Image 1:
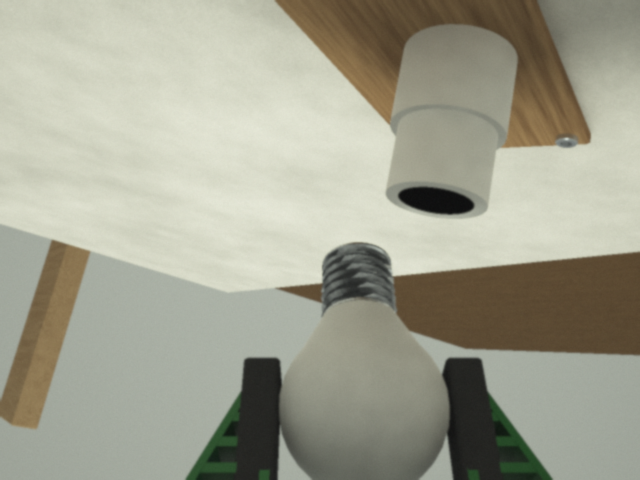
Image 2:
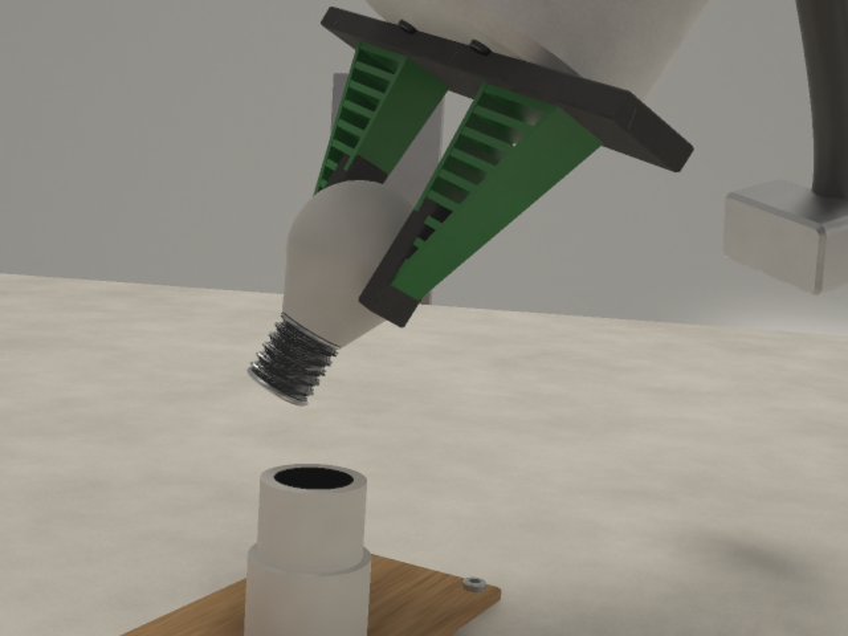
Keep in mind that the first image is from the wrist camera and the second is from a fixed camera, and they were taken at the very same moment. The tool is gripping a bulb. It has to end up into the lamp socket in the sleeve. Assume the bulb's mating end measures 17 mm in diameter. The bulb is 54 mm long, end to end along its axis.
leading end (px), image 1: (356, 263)
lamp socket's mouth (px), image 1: (435, 201)
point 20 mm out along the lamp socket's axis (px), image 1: (422, 282)
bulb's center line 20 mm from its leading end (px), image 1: (359, 334)
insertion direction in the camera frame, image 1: [0.20, -0.95, 0.25]
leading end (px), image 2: (275, 388)
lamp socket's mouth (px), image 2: (313, 478)
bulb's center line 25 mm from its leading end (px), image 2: (331, 298)
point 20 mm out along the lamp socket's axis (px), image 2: (318, 391)
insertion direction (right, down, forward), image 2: [-0.06, 0.99, 0.13]
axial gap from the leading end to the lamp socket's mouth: 17.6 mm
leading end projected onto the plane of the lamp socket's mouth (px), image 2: (272, 461)
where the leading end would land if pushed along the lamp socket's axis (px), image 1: (369, 194)
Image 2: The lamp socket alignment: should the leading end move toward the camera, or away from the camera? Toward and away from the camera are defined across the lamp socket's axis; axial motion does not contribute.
toward
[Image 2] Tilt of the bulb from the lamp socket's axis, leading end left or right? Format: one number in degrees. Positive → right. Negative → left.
-28
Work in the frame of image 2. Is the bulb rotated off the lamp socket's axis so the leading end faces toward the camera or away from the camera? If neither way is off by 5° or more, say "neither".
neither
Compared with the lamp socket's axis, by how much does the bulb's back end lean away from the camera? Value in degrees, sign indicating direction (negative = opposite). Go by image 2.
1
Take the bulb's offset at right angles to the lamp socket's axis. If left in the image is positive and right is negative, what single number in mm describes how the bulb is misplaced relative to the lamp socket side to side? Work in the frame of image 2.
+9.8 mm
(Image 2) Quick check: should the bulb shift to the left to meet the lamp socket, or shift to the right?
It should shift to the right.
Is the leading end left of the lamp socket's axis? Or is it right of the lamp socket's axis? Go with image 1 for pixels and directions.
left
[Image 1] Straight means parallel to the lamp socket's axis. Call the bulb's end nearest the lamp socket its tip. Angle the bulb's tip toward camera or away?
toward
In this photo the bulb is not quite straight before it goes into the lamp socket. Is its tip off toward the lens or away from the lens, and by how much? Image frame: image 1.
Away from the lens, 26°
